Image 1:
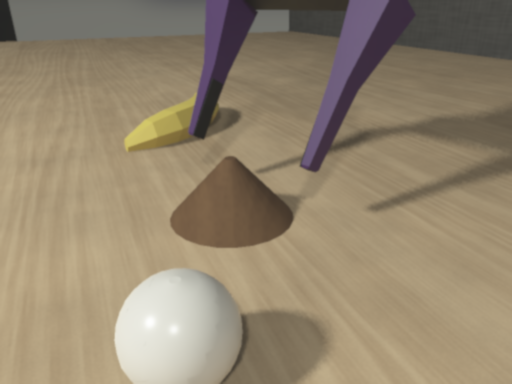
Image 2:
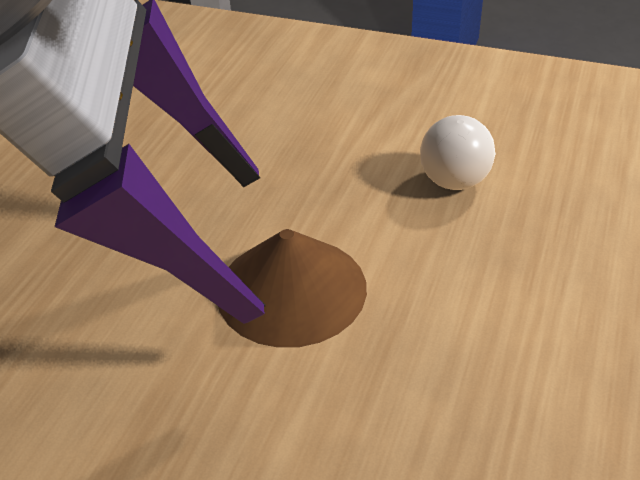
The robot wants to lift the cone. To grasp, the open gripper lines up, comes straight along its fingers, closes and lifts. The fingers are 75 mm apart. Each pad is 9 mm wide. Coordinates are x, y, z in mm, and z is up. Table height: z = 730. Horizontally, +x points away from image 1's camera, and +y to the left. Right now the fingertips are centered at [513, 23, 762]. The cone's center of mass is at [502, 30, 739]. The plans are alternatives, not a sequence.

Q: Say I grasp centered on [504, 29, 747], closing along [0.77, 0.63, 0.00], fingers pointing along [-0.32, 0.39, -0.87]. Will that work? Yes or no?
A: No

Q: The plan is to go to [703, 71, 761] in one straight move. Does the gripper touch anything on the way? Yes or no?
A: No

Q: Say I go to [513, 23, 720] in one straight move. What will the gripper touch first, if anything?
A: The table

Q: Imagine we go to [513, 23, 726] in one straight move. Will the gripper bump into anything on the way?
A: Yes

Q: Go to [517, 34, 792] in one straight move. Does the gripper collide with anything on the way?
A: No.

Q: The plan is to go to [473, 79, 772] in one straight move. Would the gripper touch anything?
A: No.
